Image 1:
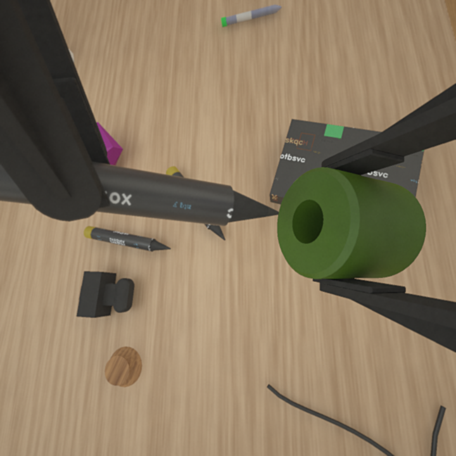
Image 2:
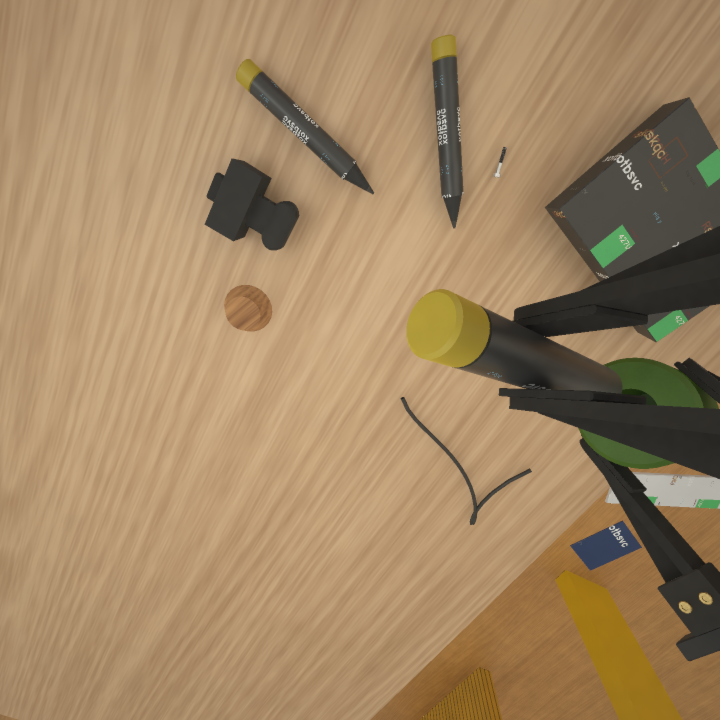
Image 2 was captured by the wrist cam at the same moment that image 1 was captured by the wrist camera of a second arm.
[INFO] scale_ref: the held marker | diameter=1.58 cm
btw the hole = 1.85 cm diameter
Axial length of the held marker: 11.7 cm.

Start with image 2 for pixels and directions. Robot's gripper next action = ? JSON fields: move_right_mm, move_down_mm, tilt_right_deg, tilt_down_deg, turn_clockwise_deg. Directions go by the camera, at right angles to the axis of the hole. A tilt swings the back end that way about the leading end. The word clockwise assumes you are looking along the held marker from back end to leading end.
{"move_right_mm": 0.6, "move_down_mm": 5.8, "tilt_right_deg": 1, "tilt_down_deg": 5, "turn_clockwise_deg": 0}
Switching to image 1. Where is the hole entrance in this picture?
(306, 221)
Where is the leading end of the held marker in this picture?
(277, 213)
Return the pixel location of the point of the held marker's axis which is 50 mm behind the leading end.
(153, 195)
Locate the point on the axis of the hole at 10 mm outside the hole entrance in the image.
(287, 219)
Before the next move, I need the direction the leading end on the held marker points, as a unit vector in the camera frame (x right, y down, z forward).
[0.94, 0.10, 0.34]
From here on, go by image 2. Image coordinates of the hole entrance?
(631, 410)
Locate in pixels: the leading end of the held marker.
(619, 395)
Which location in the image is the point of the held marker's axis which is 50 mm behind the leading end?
(565, 374)
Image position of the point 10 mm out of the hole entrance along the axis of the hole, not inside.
(623, 410)
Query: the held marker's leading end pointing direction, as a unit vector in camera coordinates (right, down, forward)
[0.76, 0.19, 0.62]
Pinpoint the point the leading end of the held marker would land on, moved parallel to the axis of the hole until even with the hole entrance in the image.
(628, 397)
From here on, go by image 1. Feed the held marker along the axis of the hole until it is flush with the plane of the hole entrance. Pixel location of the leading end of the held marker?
(298, 215)
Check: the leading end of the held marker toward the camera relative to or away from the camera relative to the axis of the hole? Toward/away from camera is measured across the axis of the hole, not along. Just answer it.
away
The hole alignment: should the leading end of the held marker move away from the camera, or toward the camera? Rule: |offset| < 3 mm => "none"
toward
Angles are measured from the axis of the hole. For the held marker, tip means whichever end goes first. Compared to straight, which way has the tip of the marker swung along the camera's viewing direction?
Toward the camera
